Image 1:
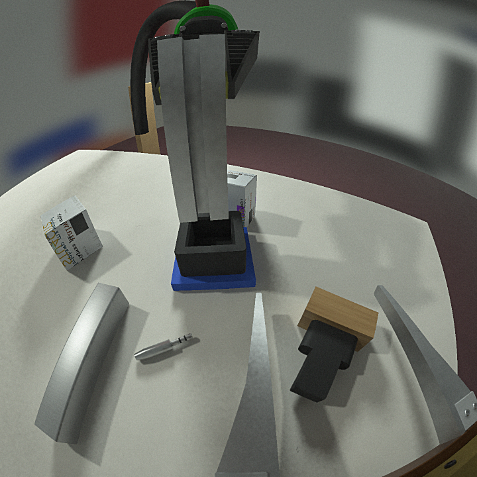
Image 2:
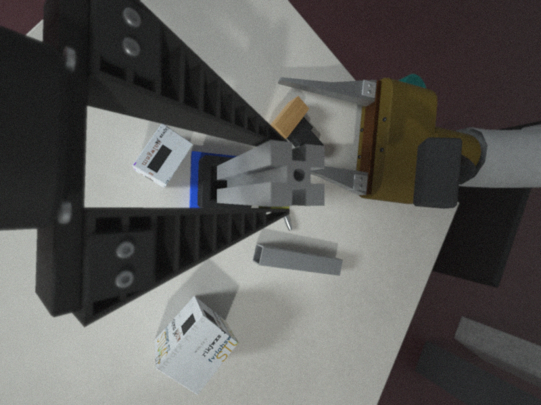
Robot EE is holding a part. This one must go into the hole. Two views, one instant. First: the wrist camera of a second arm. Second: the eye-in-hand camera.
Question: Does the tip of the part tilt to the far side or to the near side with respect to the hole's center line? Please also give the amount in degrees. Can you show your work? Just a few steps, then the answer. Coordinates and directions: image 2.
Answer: Tip at [234, 184]
50 mm back along its center line: [257, 181]
If it were straight, that would be at [257, 181]
The difference has a component of 0.0 px to the near side
At about 1.39 px/mm, that's 0.0 / 1.39 = 0.0 mm
Its back end leans asin(0.0 / 50) = 0° that way
Answer: 0 deg
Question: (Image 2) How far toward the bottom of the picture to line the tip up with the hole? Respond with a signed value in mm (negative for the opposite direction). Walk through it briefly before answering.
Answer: Tip at [234, 184], hole at [228, 183]
Gap along the axis ≈ 18.9 mm
Pushed straight in, it lands at [228, 185]
Its miss has a component of 2.9 px toward the bottom of the picture
Scale that way ≈ 1.1 px/mm
Offset = 2.9 / 1.1 = 2.6 mm
Answer: -2.6
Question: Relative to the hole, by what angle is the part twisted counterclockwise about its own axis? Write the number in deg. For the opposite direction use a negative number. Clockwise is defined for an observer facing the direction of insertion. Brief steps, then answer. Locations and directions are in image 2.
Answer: Across its tip, its midline runs from [234, 167] to [234, 202]
Matched to the hole, that would run from [235, 167] to [234, 202]
So it's rolled about 2° counterclockwise
Answer: +2
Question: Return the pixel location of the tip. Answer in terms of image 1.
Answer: [204, 207]
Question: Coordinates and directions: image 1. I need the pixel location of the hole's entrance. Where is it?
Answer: [210, 229]
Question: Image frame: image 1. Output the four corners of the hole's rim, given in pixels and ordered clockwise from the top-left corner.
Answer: [191, 218], [230, 216], [233, 242], [187, 245]
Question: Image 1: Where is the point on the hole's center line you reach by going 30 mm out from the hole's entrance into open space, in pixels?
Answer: [206, 192]
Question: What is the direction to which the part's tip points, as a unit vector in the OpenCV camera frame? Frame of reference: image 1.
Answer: [0.00, 0.76, 0.65]
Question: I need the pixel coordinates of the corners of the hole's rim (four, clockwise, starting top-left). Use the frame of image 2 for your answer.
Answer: [212, 164], [244, 167], [243, 200], [211, 199]
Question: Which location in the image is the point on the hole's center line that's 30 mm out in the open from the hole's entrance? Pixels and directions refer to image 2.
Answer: [239, 181]
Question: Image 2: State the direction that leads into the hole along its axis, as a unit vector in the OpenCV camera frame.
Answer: [-0.43, -0.02, 0.90]
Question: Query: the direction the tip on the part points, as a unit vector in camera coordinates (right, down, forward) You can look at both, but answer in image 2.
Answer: [-0.43, -0.02, 0.90]
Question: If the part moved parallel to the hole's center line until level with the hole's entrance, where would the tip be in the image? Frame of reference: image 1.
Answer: [206, 230]
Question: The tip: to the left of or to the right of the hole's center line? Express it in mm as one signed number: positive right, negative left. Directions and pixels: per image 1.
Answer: -2.6
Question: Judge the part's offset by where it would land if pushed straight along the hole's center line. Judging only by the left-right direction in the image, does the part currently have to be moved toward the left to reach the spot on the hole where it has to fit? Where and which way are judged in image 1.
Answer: No
